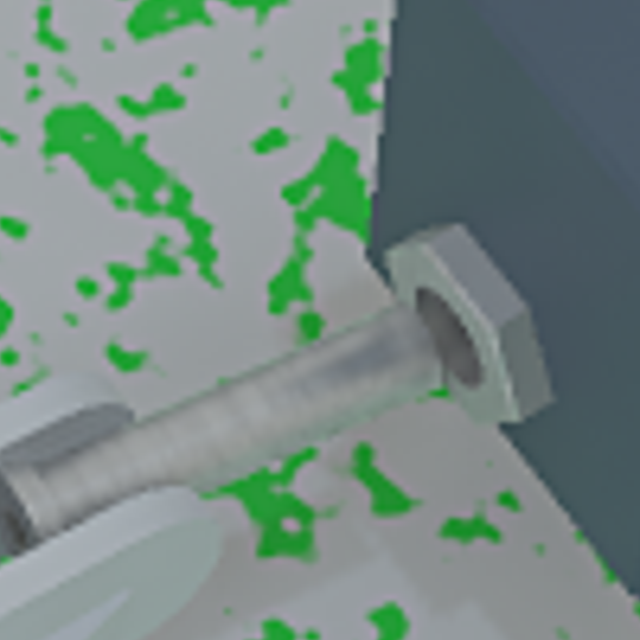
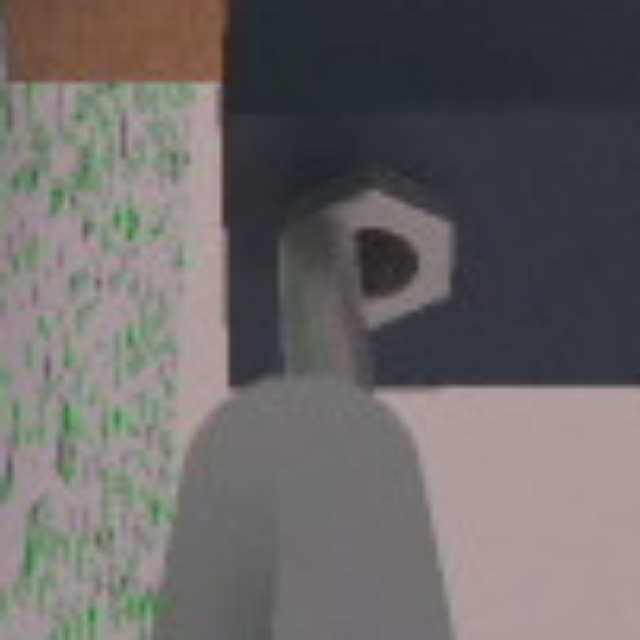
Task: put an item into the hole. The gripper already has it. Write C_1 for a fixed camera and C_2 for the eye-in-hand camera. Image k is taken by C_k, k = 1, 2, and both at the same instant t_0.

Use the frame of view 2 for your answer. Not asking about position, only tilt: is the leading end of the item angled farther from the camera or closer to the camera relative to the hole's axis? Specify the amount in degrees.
5° farther
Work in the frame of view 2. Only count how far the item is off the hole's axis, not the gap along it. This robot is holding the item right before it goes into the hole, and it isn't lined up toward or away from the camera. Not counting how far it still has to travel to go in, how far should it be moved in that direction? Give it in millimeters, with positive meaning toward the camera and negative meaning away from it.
-3 mm
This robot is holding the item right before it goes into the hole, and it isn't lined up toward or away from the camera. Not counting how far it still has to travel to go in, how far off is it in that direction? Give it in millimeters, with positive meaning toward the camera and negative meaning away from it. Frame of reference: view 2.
+3 mm
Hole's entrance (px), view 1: (448, 337)
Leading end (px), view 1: (417, 345)
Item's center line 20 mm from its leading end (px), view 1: (180, 453)
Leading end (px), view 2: (317, 247)
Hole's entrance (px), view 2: (369, 264)
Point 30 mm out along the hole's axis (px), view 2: (386, 601)
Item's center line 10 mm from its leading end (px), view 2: (325, 337)
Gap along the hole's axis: 0.001 m
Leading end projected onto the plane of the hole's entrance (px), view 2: (317, 242)
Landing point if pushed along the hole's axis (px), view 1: (423, 342)
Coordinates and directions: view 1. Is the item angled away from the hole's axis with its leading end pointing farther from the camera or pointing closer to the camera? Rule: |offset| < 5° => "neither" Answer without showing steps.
neither
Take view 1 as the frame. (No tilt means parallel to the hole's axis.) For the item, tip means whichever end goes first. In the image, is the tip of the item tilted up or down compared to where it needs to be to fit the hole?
down
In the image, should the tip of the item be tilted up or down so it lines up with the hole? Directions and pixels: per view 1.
up
